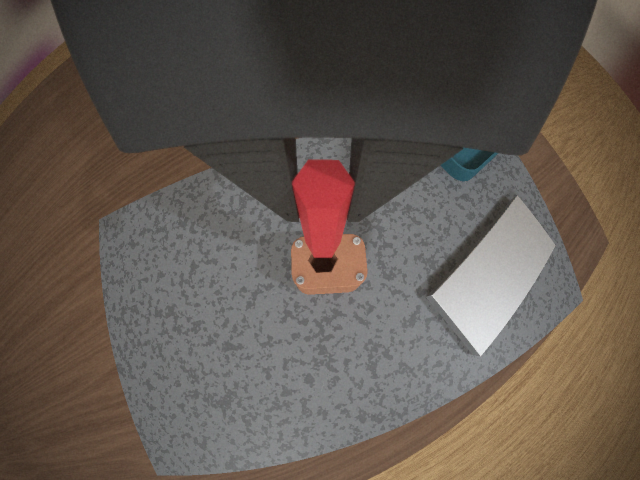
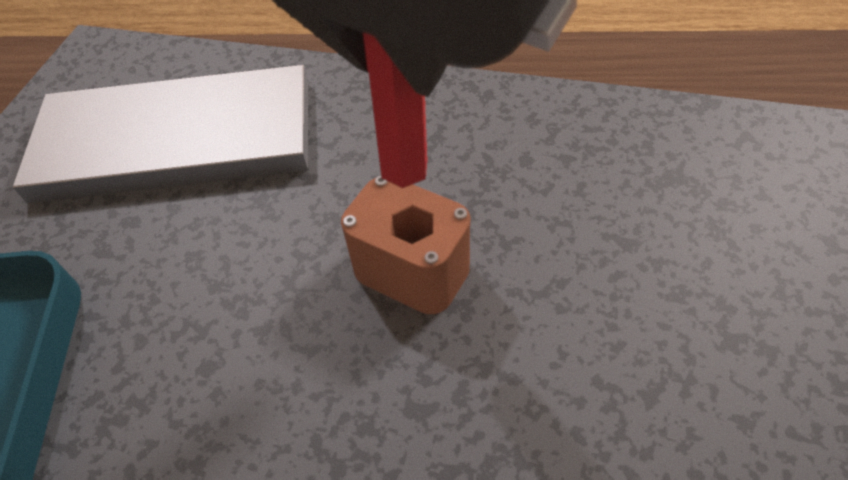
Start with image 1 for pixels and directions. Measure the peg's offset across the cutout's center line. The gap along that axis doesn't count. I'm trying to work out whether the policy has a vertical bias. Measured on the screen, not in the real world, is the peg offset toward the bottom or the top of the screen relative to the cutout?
Top

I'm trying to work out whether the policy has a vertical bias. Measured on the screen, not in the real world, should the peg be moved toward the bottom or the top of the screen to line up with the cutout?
Bottom

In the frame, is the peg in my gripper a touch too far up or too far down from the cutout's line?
up

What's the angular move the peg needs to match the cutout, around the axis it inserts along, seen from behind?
4 degrees counterclockwise

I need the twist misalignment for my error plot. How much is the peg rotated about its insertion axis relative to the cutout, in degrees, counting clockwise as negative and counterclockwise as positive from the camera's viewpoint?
-4°

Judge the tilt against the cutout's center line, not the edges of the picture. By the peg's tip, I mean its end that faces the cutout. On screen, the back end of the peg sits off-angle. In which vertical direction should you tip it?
Up

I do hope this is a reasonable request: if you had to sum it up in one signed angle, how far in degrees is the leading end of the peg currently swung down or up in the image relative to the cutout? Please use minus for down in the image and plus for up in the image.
+2°

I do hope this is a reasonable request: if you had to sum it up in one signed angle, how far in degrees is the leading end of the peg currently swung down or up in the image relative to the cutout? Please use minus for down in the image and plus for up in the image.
+2°
